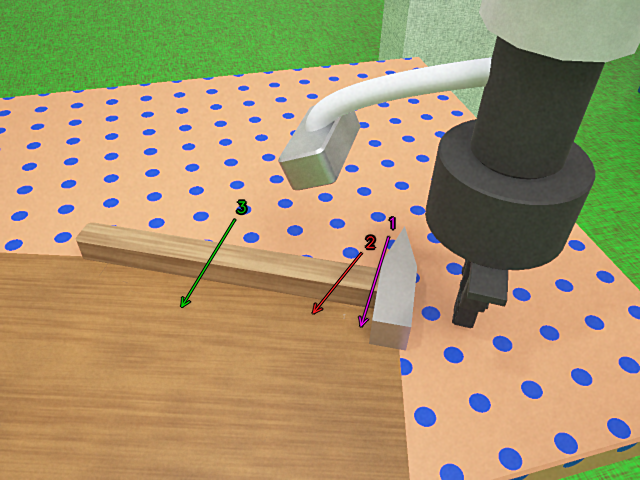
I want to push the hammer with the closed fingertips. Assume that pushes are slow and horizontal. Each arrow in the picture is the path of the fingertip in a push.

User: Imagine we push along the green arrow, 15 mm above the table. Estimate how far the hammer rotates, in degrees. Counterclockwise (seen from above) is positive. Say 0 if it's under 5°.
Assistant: 29
